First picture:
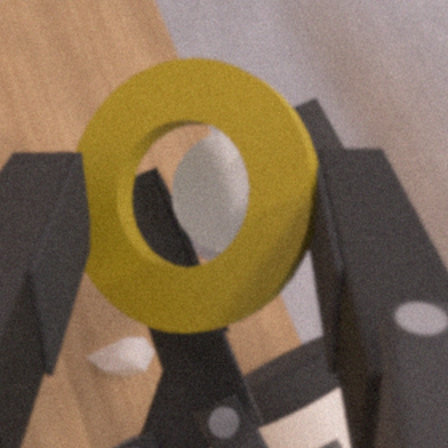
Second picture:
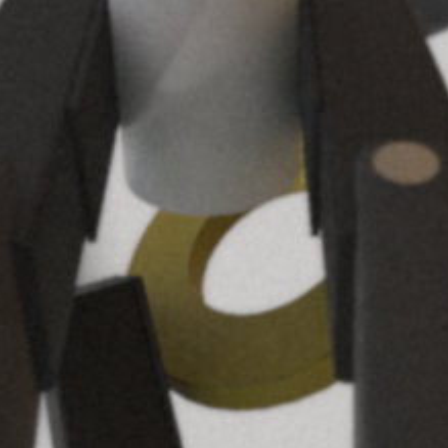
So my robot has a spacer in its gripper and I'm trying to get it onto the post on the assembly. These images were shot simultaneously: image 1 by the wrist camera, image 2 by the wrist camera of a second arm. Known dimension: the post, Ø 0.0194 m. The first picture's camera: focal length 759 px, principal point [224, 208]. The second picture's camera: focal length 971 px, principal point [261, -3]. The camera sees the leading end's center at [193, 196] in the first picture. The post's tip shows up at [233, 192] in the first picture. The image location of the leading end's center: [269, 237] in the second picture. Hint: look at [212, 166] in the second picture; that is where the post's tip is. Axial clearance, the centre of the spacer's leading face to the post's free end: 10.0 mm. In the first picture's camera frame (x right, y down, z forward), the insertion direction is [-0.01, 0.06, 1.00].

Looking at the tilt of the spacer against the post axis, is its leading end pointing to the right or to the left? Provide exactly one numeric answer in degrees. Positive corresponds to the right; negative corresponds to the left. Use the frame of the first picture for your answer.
25
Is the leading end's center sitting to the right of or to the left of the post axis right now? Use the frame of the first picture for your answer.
left
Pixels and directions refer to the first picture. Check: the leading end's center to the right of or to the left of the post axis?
left
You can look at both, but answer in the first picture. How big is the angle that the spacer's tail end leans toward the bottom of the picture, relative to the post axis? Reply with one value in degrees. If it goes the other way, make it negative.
-1
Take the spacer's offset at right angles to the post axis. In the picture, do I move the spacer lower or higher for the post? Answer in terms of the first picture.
Move it higher in the picture.
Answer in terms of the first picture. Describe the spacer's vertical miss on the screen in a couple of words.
Too far down
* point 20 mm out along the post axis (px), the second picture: [220, 316]
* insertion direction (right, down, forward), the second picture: [-0.02, -0.94, -0.35]
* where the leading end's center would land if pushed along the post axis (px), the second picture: [267, 160]
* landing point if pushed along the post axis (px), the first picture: [195, 201]
